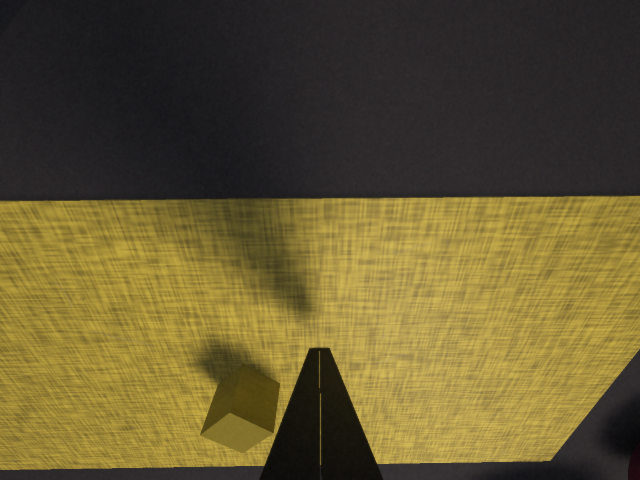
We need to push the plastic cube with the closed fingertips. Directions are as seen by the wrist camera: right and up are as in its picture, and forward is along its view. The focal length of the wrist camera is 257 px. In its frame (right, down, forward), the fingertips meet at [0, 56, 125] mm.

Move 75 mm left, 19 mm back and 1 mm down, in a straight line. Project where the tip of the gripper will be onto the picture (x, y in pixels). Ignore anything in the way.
[137, 378]

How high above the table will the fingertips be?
33 mm

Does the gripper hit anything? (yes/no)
no
